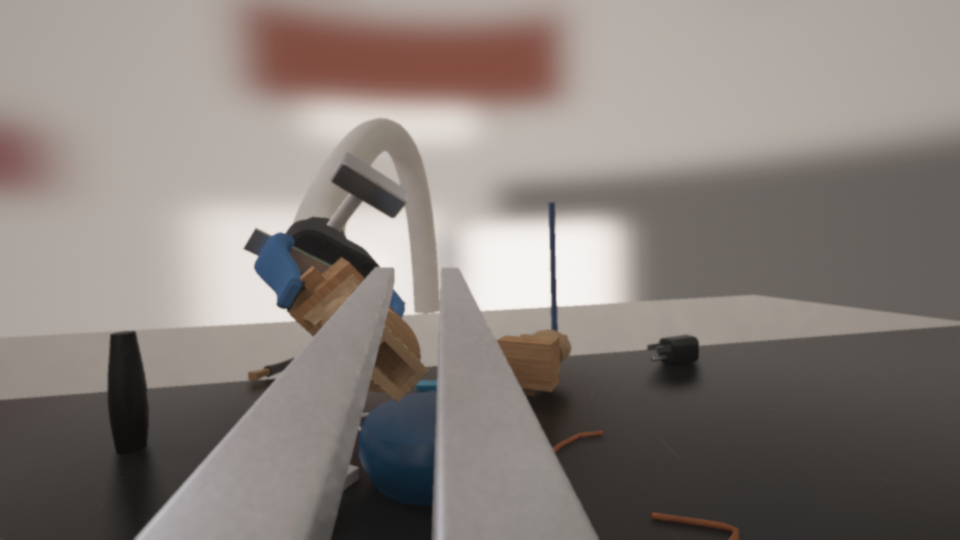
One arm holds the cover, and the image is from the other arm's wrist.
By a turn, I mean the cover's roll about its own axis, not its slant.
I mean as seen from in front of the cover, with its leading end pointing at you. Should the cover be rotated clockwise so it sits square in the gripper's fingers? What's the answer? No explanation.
No
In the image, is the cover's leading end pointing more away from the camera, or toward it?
Toward
